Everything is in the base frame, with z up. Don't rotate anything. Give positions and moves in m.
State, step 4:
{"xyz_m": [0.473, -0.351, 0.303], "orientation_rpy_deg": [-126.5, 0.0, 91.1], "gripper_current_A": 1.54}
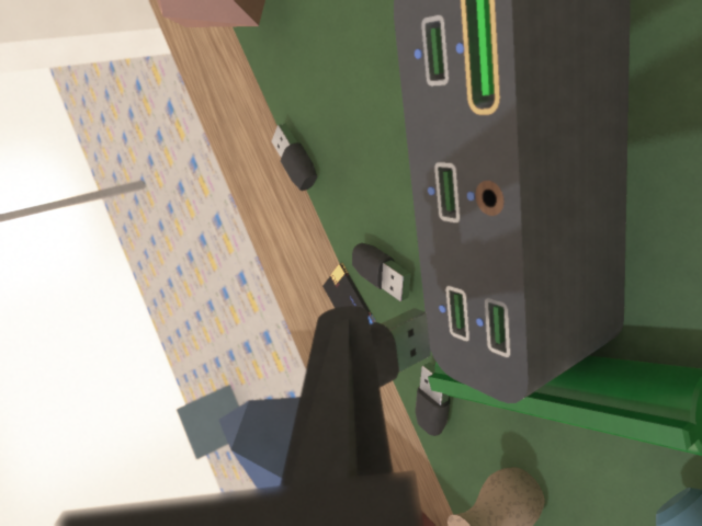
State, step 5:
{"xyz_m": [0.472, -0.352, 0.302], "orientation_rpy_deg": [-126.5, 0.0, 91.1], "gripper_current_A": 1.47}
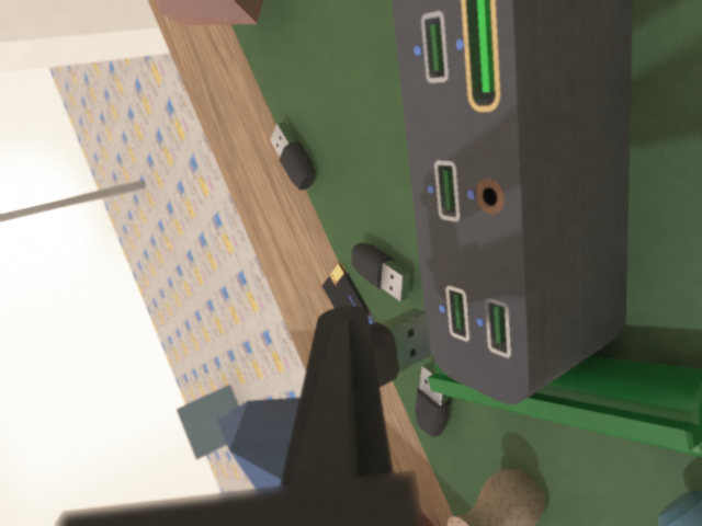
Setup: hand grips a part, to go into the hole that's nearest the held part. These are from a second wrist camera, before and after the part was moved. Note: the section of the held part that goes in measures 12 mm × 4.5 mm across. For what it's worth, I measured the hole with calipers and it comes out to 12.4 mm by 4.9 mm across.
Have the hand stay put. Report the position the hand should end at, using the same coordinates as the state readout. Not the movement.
[0.472, -0.352, 0.302]
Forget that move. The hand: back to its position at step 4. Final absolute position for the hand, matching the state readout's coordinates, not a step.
[0.473, -0.351, 0.303]
